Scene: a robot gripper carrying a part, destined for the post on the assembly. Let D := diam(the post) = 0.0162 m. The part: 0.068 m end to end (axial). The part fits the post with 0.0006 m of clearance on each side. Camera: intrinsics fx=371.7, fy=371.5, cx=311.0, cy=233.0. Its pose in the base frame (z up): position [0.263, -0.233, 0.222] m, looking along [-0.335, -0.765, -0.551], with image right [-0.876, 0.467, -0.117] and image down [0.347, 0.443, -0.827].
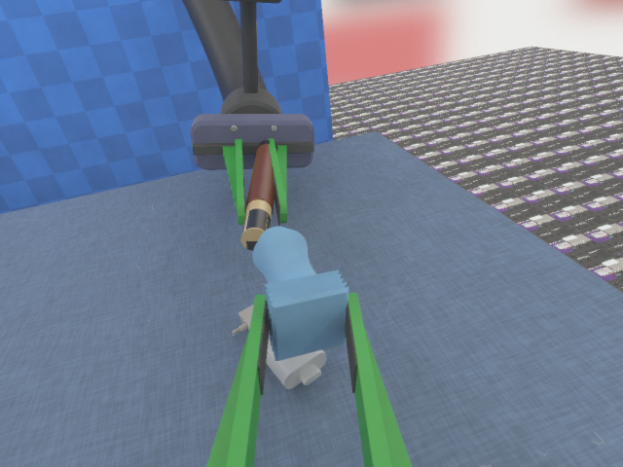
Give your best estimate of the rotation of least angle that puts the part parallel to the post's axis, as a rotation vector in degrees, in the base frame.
[0, 0, -15]
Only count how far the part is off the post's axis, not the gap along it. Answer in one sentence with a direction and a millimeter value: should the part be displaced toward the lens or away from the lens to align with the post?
It should be displaced 4.2 mm away from the lens.
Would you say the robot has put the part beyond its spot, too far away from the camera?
No
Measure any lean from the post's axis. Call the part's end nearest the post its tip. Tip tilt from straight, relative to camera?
4° away from the camera.
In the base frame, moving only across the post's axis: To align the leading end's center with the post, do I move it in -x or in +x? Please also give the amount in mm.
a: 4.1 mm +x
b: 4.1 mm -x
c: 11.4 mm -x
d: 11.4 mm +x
d
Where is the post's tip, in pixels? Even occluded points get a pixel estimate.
(254, 240)
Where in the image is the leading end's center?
(276, 241)
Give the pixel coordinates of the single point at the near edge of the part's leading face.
(277, 226)
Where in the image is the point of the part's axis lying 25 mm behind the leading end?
(286, 267)
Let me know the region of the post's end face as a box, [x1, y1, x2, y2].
[240, 228, 268, 251]
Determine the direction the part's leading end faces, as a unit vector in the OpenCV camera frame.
[-0.30, -0.51, 0.80]
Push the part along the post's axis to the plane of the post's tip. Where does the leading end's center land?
(276, 236)
